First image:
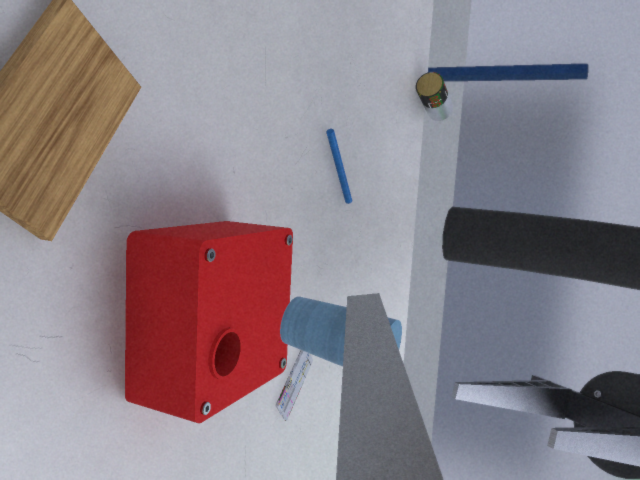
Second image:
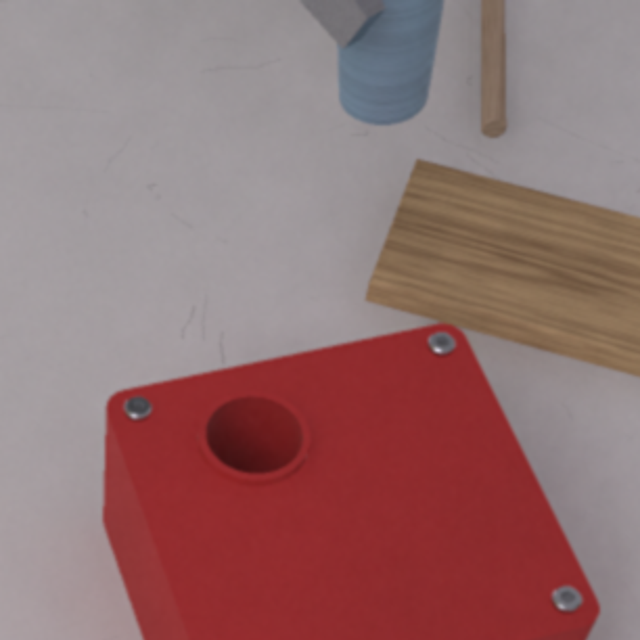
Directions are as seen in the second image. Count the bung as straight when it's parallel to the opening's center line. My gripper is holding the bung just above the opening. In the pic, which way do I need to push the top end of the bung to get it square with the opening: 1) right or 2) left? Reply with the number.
1
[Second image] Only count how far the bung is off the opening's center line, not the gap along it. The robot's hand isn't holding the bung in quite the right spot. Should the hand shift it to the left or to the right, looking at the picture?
It should shift it to the left.
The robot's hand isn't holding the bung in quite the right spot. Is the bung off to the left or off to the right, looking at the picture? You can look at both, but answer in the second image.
It's off to the right.
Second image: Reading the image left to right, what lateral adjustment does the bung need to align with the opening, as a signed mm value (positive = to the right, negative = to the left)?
-11.8 mm
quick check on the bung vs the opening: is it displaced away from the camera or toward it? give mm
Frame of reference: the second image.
away from the camera, 39.6 mm
